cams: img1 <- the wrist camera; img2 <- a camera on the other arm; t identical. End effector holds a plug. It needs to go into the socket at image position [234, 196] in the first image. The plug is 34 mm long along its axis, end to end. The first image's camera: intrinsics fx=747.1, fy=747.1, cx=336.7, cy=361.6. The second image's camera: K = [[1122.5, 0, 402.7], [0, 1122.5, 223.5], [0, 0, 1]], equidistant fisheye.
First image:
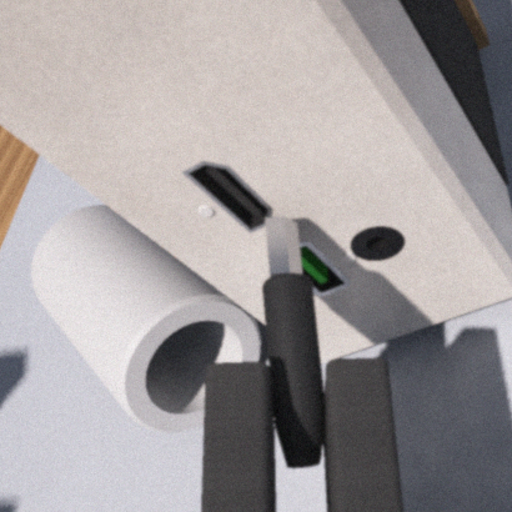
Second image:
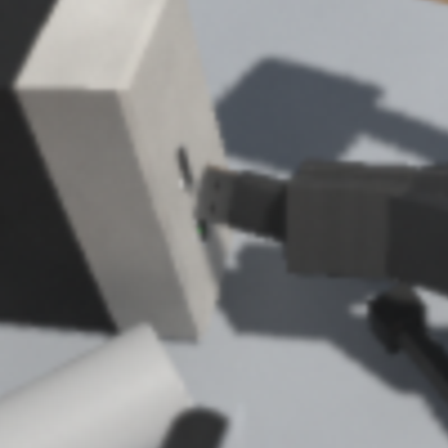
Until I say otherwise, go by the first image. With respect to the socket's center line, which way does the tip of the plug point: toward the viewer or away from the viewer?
Toward
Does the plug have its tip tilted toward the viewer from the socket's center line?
Yes
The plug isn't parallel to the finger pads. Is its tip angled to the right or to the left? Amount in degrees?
Left, 4 deg
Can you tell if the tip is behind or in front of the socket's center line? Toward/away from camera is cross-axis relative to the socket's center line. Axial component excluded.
Behind
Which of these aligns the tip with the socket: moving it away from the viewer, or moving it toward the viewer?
Toward
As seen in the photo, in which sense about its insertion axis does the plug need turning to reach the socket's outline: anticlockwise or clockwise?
anticlockwise
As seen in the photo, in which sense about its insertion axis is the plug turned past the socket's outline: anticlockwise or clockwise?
clockwise
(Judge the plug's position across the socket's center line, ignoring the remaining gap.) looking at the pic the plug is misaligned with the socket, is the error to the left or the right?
to the right
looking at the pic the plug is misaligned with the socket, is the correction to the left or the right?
to the left
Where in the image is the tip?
(281, 237)
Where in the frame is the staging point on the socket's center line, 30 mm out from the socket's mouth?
(232, 384)
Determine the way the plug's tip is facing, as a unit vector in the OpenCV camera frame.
[-0.11, -0.95, 0.28]
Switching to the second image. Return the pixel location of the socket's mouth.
(185, 168)
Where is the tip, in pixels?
(200, 189)
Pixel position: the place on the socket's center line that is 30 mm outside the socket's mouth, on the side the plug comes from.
(303, 174)
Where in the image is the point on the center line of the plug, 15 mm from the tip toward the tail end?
(257, 204)
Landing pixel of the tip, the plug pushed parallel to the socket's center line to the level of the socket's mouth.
(194, 189)
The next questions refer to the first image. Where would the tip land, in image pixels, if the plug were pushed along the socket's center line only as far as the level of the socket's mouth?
(281, 228)
